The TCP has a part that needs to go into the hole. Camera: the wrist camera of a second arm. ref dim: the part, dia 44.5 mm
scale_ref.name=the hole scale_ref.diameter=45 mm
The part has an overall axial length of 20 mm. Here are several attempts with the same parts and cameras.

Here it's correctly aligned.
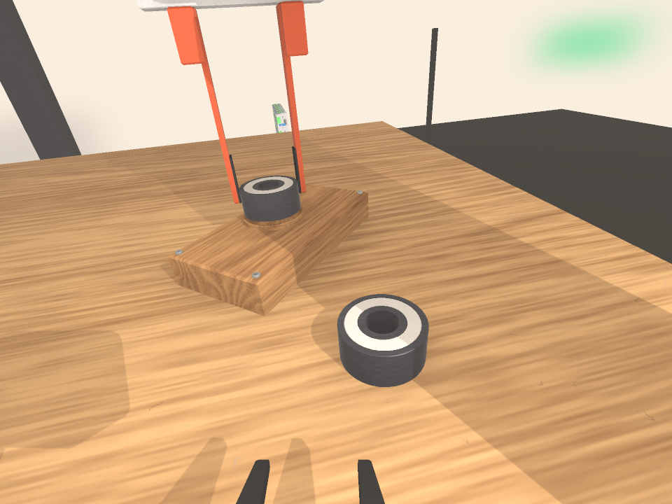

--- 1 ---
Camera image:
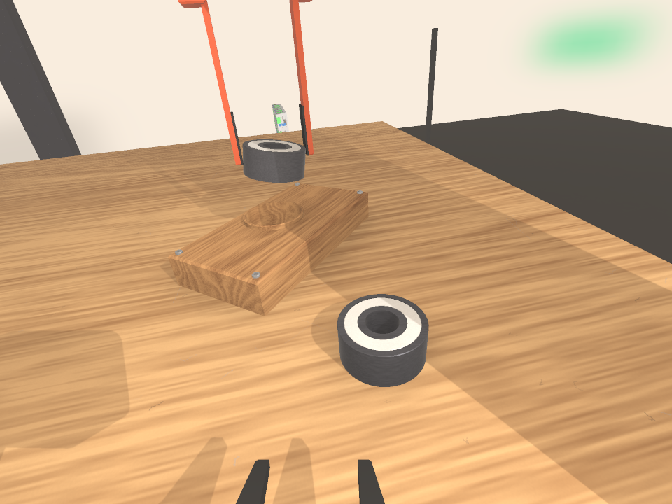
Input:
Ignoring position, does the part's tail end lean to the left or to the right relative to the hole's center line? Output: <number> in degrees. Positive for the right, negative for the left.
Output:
10
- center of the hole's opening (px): x=273, y=212

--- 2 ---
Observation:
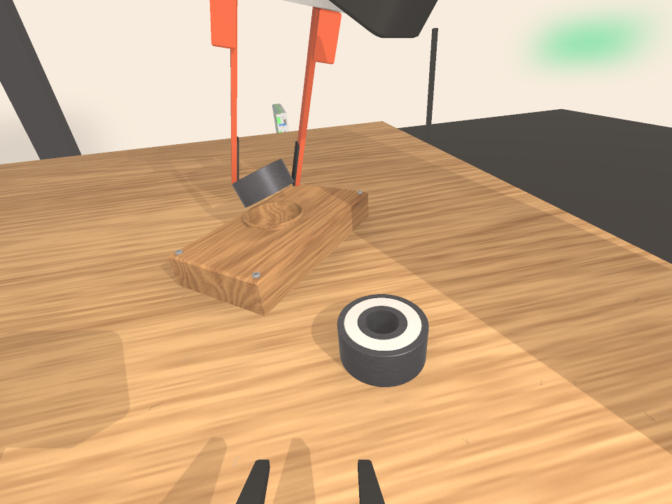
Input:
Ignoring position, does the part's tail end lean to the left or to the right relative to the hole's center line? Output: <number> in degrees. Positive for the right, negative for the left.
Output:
-19
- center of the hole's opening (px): x=273, y=212

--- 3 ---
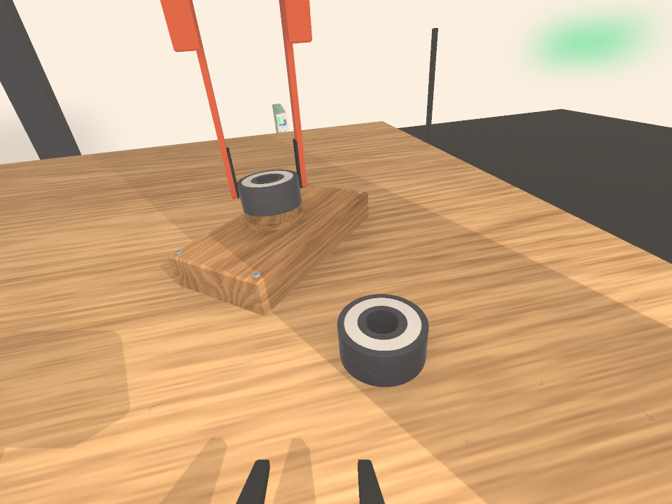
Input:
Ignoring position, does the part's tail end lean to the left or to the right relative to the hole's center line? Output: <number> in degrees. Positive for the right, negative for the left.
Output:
-1
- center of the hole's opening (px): x=273, y=212

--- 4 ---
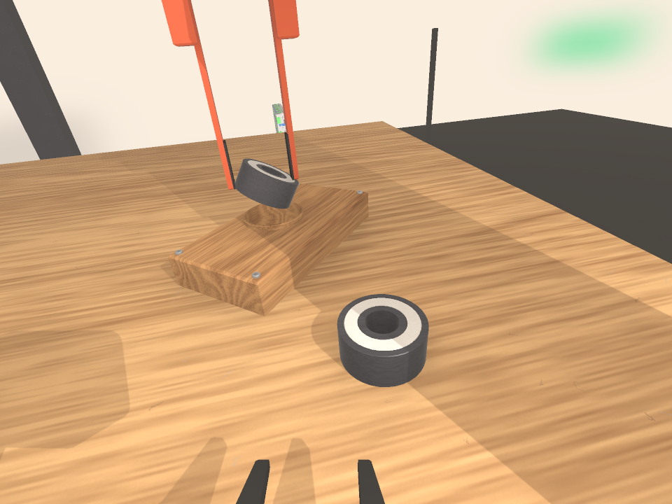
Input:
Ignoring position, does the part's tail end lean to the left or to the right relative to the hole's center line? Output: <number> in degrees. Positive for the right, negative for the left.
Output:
30
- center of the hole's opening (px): x=273, y=212

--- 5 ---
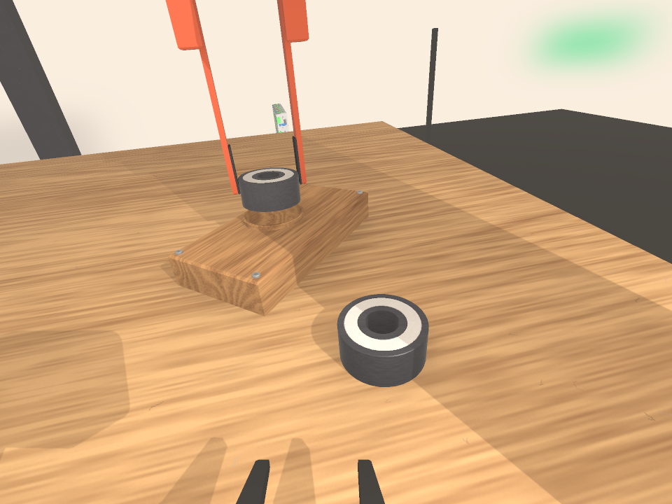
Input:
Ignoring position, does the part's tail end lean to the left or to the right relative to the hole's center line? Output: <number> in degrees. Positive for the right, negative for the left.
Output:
2
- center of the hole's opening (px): x=273, y=212

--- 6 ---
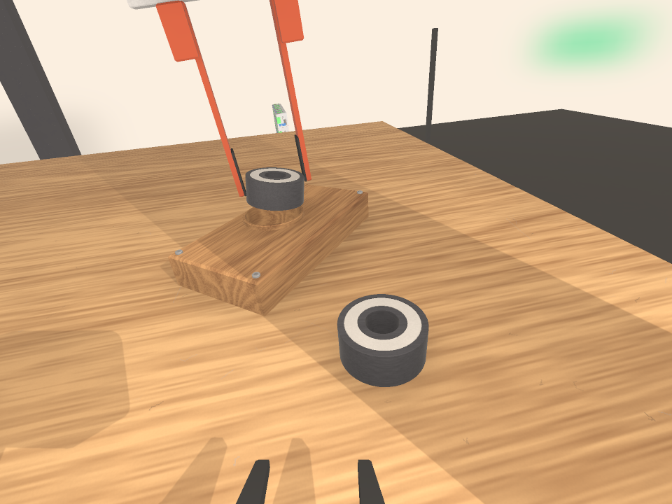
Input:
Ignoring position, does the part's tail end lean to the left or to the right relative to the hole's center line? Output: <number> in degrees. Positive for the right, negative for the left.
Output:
9
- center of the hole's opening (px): x=273, y=212
